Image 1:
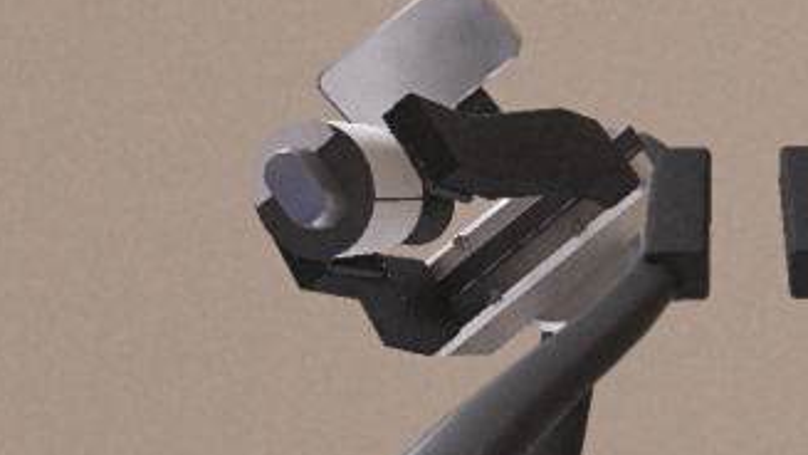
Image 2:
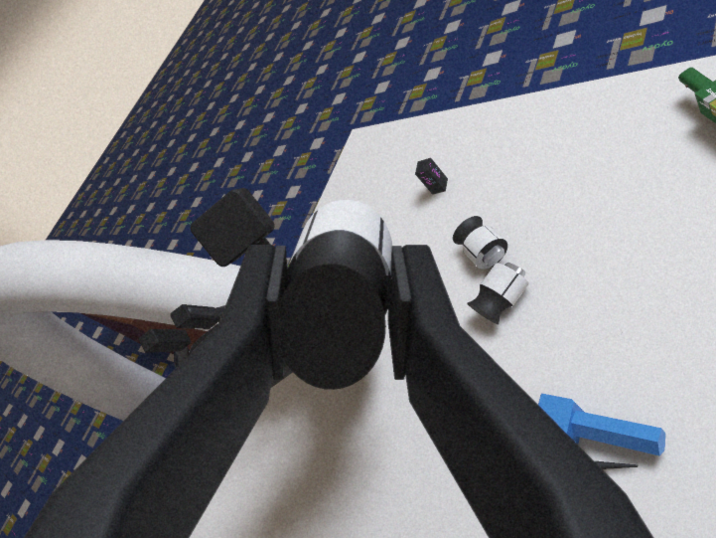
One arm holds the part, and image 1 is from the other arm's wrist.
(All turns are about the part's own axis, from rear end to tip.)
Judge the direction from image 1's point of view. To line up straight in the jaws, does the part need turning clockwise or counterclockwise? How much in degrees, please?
5° clockwise
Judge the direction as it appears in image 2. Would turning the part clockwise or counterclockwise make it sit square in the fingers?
Counterclockwise
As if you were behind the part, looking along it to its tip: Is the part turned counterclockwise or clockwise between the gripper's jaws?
Clockwise
